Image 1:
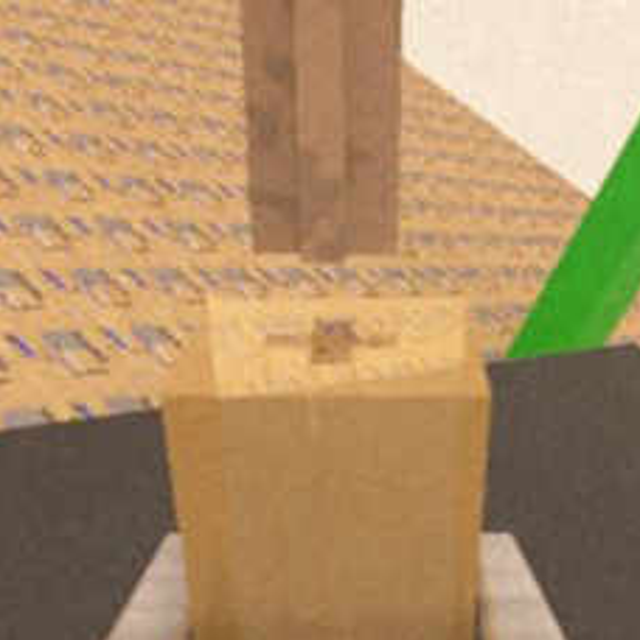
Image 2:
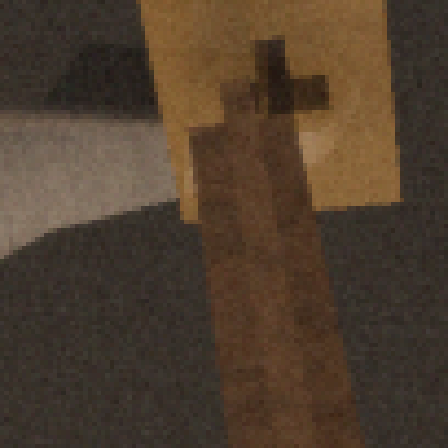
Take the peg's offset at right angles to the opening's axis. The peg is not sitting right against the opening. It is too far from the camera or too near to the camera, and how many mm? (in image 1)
Too near to the camera, by 2.7 mm.
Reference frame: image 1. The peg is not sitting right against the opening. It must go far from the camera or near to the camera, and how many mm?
Far from the camera, by 2.7 mm.
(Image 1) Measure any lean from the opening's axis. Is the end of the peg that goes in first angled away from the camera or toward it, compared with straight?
toward
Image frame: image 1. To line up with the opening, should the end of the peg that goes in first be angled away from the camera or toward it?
away
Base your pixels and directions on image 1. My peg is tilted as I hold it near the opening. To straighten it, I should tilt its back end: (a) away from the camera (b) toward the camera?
b
